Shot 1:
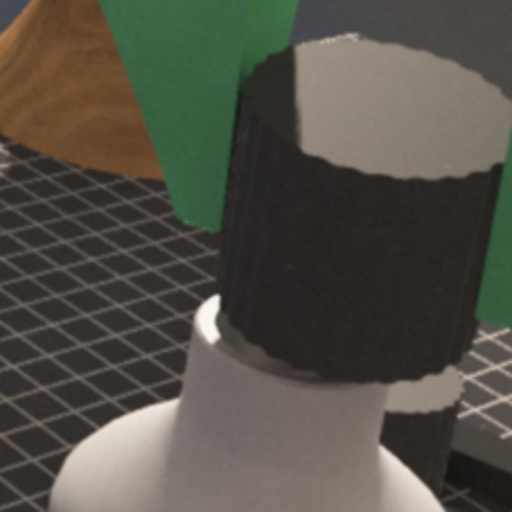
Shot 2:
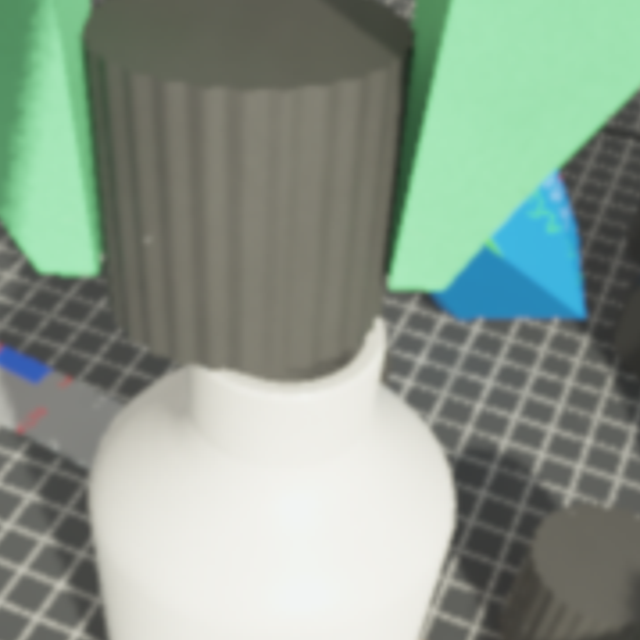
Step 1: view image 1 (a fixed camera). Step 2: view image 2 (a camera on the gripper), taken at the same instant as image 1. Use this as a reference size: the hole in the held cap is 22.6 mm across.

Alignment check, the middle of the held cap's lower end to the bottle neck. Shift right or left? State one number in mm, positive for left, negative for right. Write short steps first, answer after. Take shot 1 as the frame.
Leading end at [344, 303], bottle neck at [295, 334]
Gap along the axis ≈ 4.7 mm
Pushed straight on, it lands at [336, 342]
Its miss has a component of 41.6 px right
Scale that way ≈ 9.52 px/mm
Offset = 41.6 / 9.52 = 4.4 mm
So: 4.4

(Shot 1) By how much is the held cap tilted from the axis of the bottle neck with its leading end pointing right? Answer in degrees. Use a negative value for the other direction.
0

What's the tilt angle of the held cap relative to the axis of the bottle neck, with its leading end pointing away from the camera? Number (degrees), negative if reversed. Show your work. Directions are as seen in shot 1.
If it were straight, the held cap would be seen about 64° from end-on
It's seen about 56° from end-on
Its rear end leans 64 - 56 = 8° toward the camera, so its leading end points away from the camera
So: 8

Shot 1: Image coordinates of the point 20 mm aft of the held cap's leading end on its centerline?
[375, 143]

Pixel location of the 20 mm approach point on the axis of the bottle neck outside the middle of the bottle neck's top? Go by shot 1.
[328, 165]

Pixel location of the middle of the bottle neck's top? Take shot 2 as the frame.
[284, 326]

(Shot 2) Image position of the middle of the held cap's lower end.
[246, 295]

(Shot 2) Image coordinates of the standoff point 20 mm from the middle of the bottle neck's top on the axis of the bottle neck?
[298, 146]

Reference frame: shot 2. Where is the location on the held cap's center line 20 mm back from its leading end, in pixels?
[248, 84]

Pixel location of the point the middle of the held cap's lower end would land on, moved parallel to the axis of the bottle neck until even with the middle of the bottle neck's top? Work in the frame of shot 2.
[245, 332]
